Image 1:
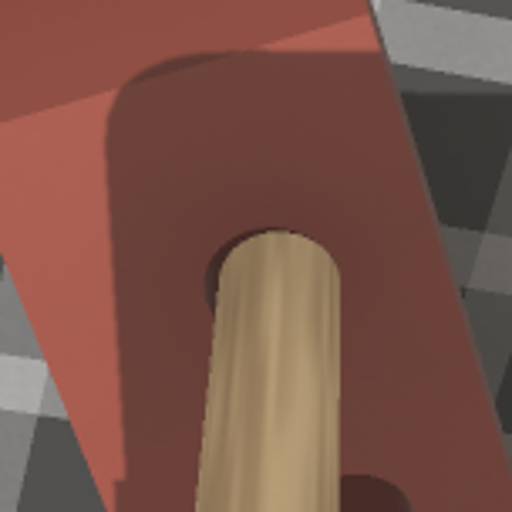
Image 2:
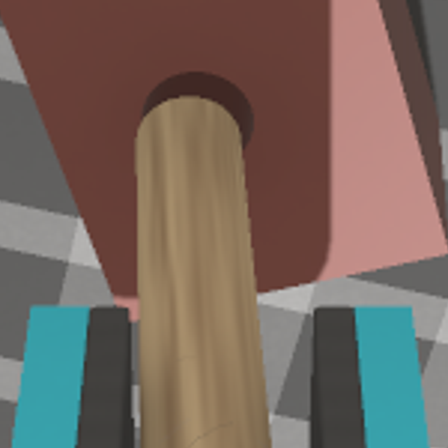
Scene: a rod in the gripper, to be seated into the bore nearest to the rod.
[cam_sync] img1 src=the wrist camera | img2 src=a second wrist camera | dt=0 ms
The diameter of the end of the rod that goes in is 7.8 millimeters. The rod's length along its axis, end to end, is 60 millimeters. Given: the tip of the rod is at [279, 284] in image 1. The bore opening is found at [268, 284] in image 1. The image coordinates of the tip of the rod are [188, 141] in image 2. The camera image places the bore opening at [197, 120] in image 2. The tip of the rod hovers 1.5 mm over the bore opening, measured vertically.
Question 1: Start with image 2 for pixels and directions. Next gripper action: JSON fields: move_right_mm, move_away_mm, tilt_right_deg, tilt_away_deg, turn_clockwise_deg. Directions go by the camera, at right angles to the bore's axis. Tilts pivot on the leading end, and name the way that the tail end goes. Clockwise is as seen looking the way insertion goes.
{"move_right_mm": 0.5, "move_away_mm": -1.0, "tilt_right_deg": -6, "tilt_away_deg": 1, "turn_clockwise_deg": 0}
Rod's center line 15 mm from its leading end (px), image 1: [271, 426]
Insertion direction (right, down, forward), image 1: [-0.05, -0.41, 0.91]
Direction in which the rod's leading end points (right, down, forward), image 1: [0.05, -0.41, 0.91]
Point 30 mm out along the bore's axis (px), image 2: [164, 367]
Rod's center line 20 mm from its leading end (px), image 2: [197, 299]
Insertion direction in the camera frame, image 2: [0.01, -0.51, 0.86]
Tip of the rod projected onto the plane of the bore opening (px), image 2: [189, 131]
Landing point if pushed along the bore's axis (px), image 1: [278, 271]
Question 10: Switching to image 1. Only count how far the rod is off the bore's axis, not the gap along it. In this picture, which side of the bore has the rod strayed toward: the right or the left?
It has strayed toward the right.
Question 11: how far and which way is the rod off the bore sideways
0.7 mm right
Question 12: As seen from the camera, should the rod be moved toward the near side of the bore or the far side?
far
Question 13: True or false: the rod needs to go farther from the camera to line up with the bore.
True
